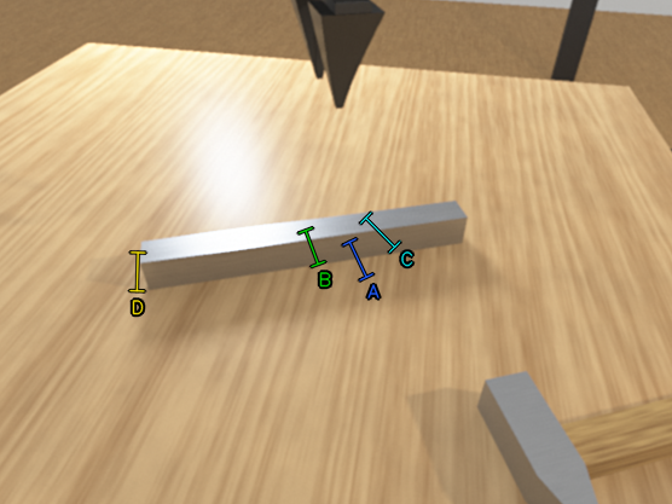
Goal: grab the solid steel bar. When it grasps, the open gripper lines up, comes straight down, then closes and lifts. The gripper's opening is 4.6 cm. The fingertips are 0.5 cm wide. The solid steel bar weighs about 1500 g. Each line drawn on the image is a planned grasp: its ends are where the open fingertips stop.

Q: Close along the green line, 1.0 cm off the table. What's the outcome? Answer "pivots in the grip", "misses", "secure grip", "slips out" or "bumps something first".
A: secure grip
